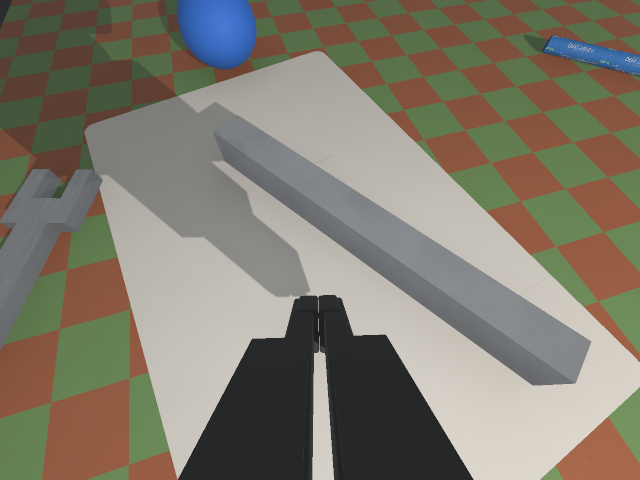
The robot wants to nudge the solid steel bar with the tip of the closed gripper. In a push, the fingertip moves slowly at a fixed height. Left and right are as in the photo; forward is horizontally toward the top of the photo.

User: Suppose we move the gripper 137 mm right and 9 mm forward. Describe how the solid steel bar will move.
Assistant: It slides, and turns counterclockwise by about 15° (seen from above).

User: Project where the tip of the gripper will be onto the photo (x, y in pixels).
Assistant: [560, 298]
